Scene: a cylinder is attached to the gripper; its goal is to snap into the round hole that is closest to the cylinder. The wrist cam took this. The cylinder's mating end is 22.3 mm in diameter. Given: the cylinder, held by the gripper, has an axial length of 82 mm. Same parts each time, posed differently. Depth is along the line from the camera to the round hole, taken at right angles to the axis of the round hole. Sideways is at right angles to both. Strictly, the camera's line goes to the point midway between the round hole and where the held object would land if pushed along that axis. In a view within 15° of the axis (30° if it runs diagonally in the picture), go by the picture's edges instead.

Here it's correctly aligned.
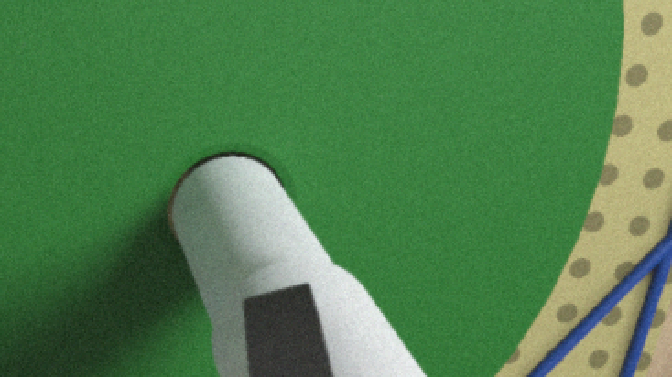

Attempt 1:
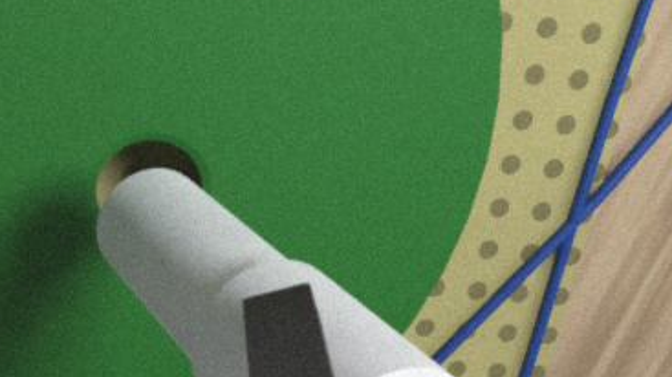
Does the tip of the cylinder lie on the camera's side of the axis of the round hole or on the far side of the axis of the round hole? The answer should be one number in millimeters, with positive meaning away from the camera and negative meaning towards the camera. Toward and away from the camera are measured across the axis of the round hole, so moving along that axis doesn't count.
-7.2
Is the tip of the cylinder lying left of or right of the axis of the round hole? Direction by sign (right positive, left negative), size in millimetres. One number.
-1.7
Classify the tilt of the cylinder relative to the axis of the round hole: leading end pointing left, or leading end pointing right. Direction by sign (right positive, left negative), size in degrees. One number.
-14
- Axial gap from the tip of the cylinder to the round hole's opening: 30.5 mm
